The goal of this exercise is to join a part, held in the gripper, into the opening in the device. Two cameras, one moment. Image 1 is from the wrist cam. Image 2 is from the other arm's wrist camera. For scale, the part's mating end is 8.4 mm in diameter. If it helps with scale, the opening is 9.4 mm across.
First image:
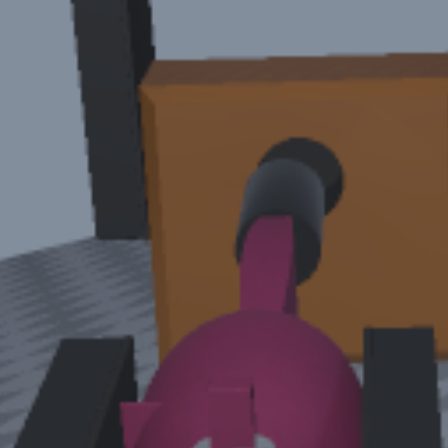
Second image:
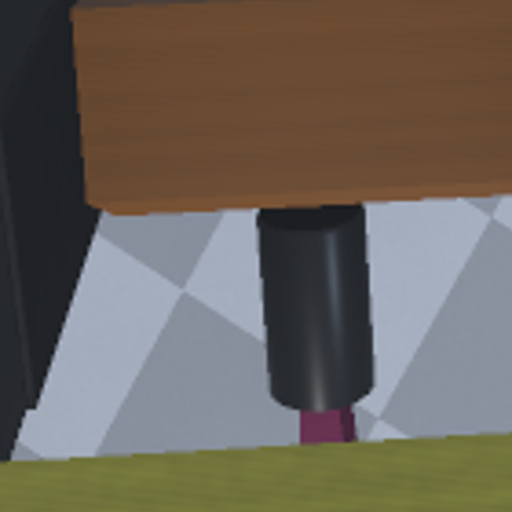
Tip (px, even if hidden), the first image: (284, 195)
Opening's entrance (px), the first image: (299, 180)
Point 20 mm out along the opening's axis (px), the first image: (291, 231)
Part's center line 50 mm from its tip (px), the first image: (257, 409)
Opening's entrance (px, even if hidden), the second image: (326, 169)
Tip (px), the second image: (310, 208)
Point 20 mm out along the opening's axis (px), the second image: (341, 413)
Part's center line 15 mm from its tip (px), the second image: (322, 381)
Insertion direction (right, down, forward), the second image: [-0.04, -0.98, -0.17]
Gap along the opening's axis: 3.3 mm
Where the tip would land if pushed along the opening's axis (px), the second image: (307, 167)
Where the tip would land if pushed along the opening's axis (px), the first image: (286, 187)
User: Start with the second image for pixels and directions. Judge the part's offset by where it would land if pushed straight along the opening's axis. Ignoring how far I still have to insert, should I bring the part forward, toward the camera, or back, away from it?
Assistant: I should bring it forward.
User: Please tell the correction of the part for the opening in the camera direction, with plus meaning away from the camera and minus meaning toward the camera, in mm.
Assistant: -0.8 mm
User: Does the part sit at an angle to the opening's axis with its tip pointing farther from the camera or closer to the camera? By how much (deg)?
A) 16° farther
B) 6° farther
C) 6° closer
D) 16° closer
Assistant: C
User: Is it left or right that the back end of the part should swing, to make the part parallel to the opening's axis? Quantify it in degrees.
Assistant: 0°
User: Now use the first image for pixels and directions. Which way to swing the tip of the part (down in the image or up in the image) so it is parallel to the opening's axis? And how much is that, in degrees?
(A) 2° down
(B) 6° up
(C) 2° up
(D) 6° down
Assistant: D
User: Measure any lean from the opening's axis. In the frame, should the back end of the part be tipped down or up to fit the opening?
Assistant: up
